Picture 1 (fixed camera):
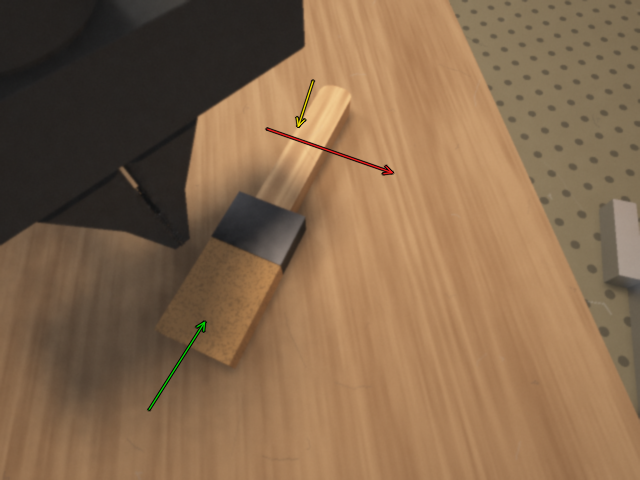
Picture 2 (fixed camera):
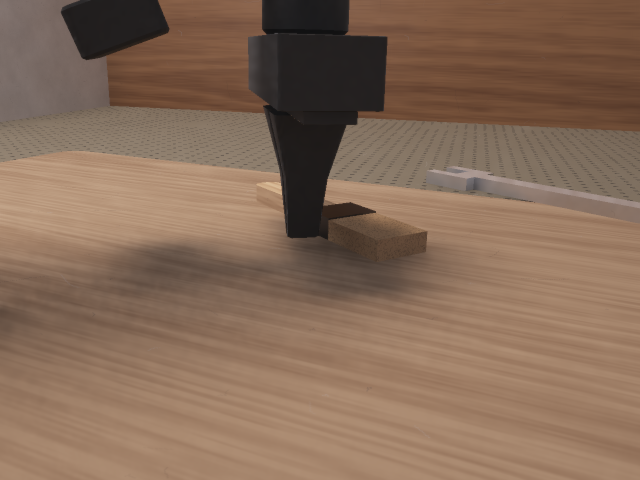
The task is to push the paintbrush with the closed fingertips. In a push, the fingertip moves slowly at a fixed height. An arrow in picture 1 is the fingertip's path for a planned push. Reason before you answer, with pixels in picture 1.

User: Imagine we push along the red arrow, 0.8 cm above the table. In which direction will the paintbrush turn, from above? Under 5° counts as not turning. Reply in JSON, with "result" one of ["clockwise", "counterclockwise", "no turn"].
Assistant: Center of mass: (269, 217)
Path: (267, 129) to (392, 172)
Looking along the push, its line passes 4.6 cm left of the center of mass.
Pushing on the left turns it clockwise.
Answer: {"result": "clockwise"}
